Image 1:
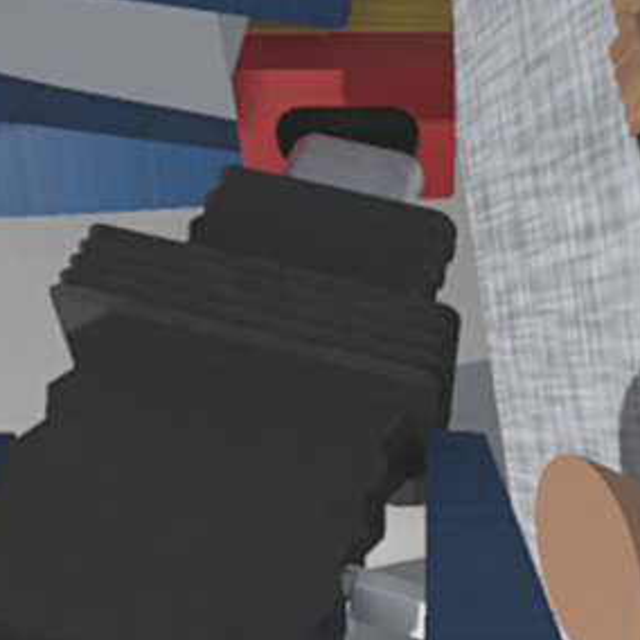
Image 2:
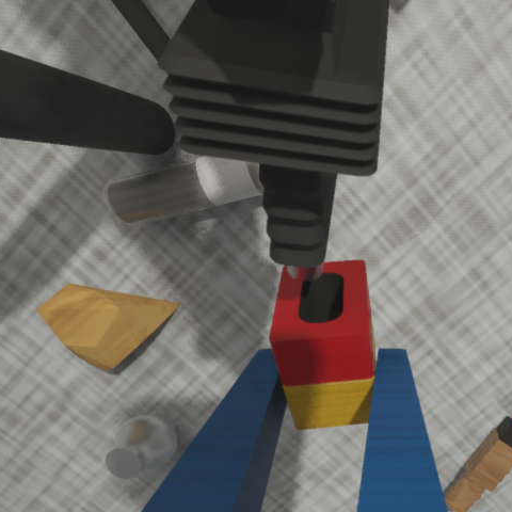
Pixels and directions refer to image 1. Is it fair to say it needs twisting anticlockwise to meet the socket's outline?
Yes
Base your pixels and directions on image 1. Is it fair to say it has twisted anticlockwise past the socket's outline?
No
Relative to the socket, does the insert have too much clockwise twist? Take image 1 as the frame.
Yes.
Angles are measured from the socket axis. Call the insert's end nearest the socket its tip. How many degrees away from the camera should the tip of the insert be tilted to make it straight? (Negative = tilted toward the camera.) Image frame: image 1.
11°
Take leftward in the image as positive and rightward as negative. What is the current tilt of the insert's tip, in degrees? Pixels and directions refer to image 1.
-13°
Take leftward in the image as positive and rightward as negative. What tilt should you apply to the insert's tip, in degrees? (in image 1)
13°
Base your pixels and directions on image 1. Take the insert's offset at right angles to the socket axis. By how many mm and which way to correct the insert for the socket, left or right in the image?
1.9 mm left
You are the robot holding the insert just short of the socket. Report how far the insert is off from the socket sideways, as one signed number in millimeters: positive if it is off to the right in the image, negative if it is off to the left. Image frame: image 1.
+1.9 mm
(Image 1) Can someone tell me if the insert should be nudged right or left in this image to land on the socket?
It should be nudged left.
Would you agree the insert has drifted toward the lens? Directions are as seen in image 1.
Yes
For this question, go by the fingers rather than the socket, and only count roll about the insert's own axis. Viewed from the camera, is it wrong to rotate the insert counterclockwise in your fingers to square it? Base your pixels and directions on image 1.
No
